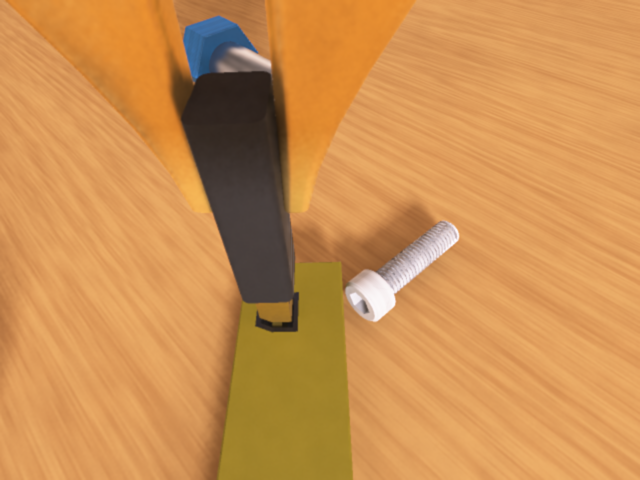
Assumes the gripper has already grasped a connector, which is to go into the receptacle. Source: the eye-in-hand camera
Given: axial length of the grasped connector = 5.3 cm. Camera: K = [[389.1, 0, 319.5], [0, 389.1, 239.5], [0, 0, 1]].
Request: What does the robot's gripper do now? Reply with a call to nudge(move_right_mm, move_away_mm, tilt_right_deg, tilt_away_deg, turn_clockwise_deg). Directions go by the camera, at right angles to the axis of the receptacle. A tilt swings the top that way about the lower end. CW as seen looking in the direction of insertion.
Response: nudge(0.0, 0.0, 0, 0, 0)

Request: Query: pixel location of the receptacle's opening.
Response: (277, 311)

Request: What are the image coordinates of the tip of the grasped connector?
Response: (276, 307)

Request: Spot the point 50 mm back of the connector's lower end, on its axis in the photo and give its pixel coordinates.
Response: (233, 115)

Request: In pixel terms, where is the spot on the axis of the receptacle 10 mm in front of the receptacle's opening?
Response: (272, 288)

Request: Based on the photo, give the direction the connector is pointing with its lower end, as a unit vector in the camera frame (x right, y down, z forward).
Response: [0.03, 0.65, 0.76]

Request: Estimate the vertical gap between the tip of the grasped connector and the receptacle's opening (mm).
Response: 2 mm

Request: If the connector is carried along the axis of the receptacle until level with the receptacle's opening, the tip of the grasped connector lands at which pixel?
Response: (277, 311)
